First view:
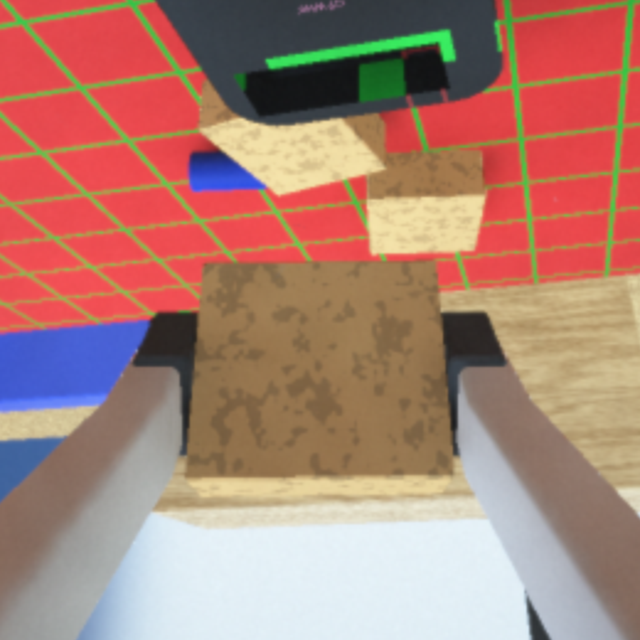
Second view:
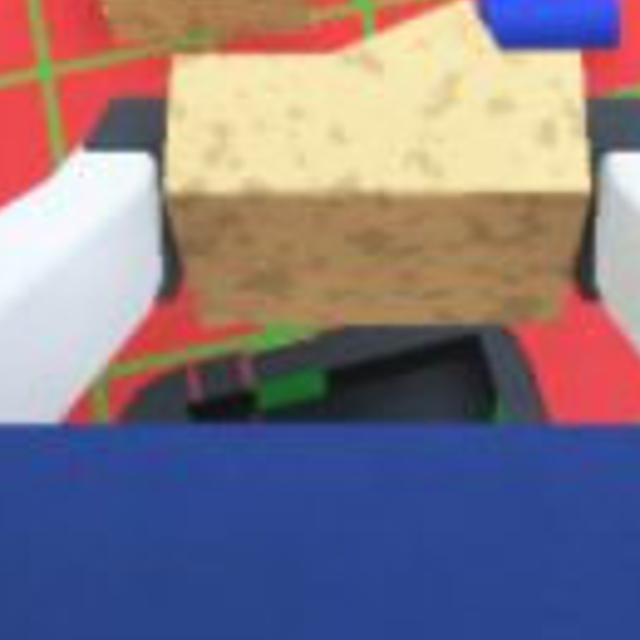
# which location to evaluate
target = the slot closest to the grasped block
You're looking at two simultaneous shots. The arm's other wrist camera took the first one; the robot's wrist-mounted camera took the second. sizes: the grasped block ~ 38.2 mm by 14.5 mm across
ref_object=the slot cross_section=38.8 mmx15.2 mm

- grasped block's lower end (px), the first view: (320, 277)
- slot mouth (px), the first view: (343, 82)
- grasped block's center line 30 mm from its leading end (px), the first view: (320, 466)
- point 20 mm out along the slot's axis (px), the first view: (344, 174)
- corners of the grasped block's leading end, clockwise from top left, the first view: (205, 262), (433, 260), (425, 290), (216, 292)
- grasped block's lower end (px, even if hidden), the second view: (380, 264)
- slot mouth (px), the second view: (348, 422)
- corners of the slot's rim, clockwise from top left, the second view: (186, 403), (478, 331), (512, 441), (210, 518)
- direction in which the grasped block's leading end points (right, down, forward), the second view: [0.01, 0.48, 0.88]
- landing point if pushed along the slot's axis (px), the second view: (382, 377)
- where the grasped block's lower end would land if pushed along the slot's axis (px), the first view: (321, 99)
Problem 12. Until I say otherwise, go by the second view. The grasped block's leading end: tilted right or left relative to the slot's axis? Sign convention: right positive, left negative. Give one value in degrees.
0
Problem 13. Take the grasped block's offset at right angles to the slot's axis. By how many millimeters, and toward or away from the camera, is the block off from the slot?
6 mm away from the camera.
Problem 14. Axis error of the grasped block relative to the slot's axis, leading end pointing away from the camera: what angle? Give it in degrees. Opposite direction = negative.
0
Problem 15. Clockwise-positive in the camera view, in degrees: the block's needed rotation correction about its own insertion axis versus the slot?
-14°
